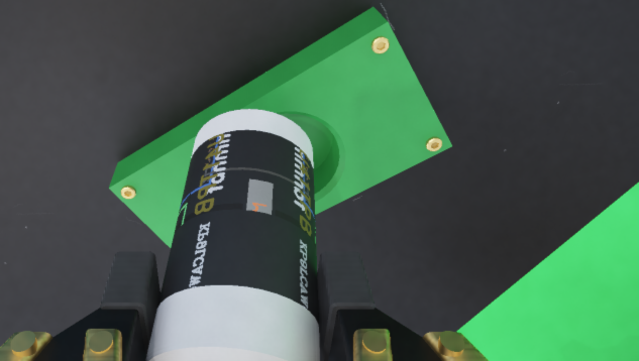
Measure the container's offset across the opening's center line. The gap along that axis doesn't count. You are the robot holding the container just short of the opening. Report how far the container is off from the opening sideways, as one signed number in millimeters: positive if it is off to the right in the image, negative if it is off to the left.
-10.8 mm
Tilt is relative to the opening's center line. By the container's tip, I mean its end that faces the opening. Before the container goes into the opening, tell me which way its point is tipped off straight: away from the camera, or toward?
Toward
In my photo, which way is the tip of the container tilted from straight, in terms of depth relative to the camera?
Toward the camera
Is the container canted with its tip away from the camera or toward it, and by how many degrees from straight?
Tip toward the camera, 12°
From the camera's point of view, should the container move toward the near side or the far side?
Toward the far side.
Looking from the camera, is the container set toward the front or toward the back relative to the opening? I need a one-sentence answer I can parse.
It is set toward the front.
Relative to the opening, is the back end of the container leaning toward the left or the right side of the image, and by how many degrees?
Toward the left side, 8 degrees
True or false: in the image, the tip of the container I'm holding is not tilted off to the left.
True
